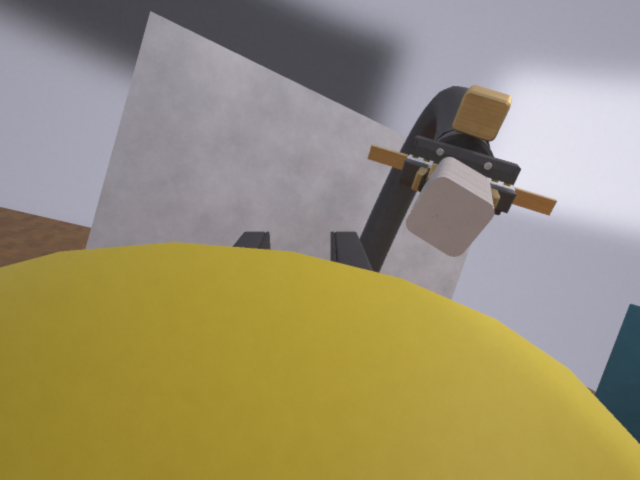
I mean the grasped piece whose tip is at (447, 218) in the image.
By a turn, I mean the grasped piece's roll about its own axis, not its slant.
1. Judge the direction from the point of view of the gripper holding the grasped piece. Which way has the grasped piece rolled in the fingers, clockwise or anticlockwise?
anticlockwise
